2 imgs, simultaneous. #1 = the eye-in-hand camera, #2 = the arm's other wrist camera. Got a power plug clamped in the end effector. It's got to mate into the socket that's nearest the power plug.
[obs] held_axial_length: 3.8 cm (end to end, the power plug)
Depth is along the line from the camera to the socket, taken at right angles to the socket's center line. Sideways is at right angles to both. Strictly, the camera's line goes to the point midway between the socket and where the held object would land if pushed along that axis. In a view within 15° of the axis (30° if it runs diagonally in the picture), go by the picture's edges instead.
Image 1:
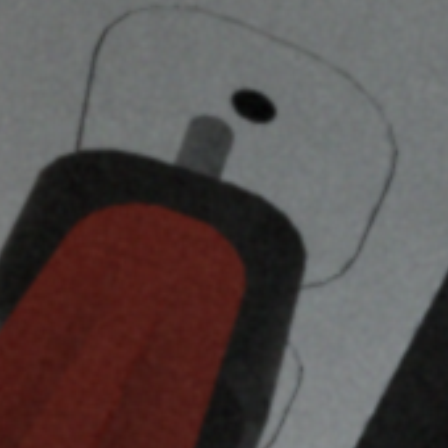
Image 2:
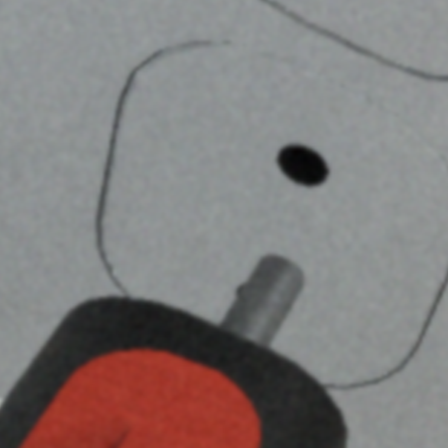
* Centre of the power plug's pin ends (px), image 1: (194, 193)
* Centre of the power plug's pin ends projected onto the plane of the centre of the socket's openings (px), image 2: (293, 268)
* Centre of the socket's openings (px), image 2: (280, 235)
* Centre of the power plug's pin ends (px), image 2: (264, 333)

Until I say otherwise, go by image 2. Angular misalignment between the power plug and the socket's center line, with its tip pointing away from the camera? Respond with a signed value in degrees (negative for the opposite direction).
-4

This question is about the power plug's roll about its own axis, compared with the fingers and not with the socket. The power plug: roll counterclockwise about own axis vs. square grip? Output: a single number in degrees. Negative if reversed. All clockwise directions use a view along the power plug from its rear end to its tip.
0
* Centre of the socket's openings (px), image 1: (235, 163)
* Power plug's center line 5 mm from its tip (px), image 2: (244, 368)

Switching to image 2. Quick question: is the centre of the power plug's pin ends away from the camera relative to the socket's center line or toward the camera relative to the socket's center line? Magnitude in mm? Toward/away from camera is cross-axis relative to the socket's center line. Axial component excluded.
Away, 3.3 mm

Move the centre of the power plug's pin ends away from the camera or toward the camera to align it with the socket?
Toward
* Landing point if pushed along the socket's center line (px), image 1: (222, 135)
